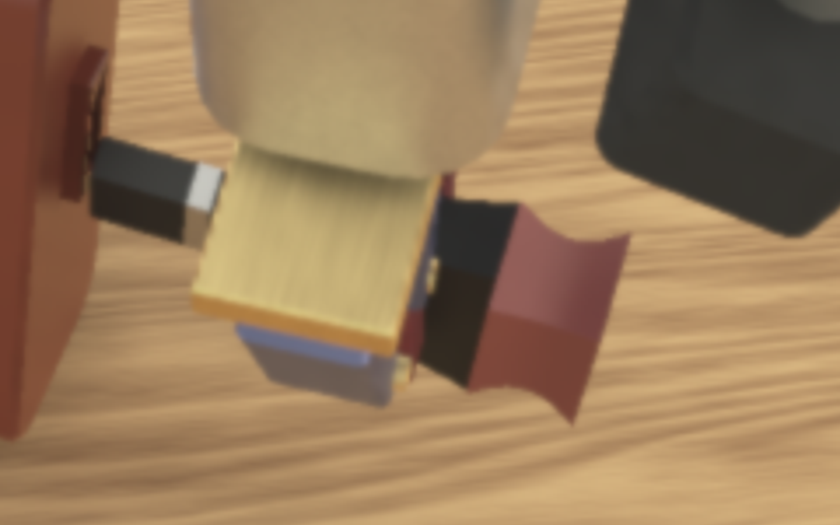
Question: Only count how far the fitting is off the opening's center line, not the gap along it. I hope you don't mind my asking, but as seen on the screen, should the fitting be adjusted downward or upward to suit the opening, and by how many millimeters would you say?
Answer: Upward, 7.4 mm
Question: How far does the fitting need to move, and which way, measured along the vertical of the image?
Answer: 7.4 mm toward the top
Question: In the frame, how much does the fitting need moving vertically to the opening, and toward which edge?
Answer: 7.4 mm, toward the top edge
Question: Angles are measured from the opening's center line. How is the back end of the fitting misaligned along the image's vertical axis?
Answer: Tilted down
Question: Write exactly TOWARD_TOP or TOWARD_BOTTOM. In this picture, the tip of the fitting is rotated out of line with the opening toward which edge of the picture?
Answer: TOWARD_TOP
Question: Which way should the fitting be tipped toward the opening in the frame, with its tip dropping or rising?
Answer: dropping
